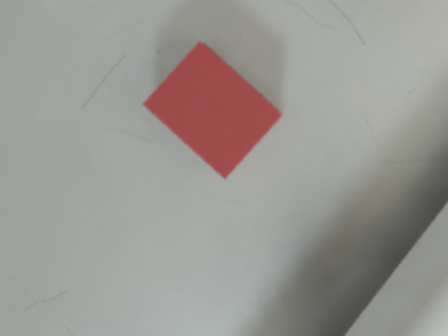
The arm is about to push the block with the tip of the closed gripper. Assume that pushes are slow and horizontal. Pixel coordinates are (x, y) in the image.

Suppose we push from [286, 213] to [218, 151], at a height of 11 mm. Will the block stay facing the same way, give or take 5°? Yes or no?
No
